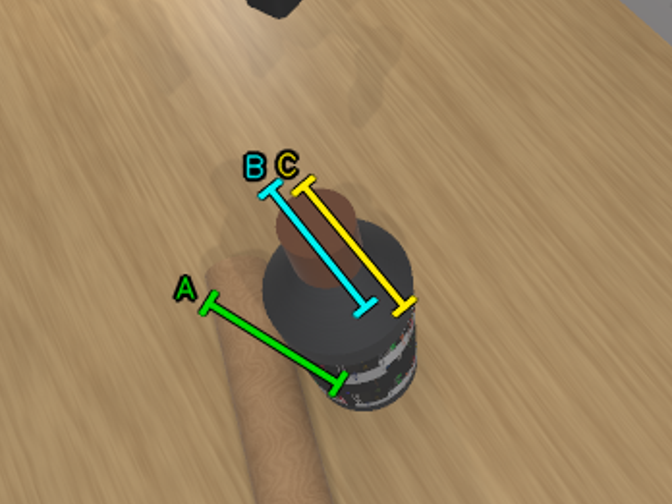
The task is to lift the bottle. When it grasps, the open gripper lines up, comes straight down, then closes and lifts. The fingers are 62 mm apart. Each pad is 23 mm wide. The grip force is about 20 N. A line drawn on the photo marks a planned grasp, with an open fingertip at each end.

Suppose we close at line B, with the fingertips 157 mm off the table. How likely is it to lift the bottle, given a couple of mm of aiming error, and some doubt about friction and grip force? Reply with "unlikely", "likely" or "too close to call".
likely
